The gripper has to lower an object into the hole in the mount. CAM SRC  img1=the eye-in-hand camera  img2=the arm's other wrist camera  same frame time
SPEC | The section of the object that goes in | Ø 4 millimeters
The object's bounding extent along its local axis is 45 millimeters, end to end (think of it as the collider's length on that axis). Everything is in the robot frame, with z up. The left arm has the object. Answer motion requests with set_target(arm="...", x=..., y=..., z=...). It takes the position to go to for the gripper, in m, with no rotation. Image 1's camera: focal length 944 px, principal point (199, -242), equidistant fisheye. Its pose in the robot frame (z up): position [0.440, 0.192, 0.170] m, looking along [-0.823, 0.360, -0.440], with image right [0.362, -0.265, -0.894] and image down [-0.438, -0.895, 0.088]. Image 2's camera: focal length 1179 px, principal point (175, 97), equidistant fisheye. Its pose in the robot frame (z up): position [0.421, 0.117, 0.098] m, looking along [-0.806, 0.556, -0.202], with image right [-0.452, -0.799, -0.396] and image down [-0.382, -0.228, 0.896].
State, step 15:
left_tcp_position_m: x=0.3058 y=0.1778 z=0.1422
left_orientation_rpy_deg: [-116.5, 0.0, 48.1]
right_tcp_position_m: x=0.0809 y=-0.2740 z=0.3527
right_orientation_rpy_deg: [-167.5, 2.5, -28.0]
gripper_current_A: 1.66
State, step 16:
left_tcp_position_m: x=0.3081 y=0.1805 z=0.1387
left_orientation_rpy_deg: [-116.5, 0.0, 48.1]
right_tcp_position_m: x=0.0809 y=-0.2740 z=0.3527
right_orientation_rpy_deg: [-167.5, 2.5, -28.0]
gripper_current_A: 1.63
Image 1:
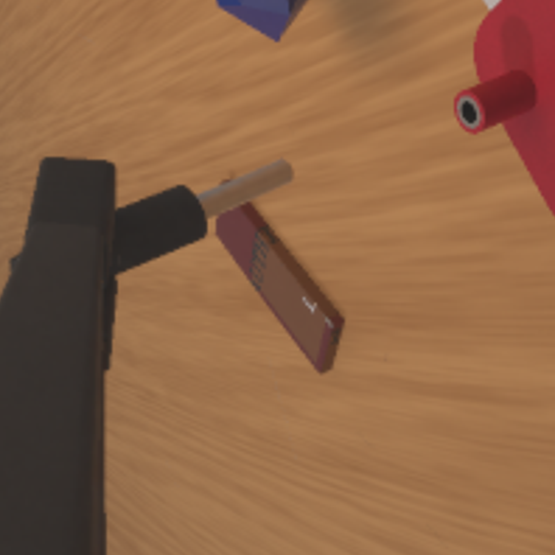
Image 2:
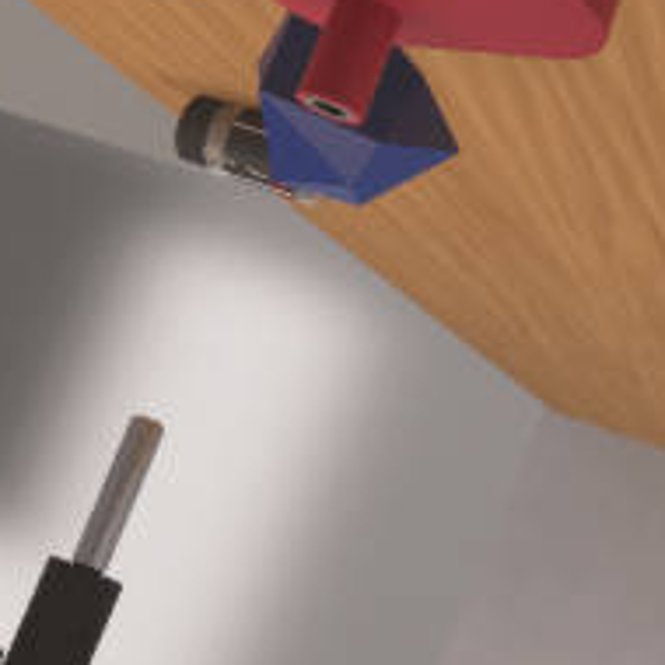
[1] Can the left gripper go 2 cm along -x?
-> set_target(arm="left", x=0.2881, y=0.1805, z=0.1387)
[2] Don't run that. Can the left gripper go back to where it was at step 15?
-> set_target(arm="left", x=0.3058, y=0.1778, z=0.1422)
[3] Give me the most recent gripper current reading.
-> 1.63 A
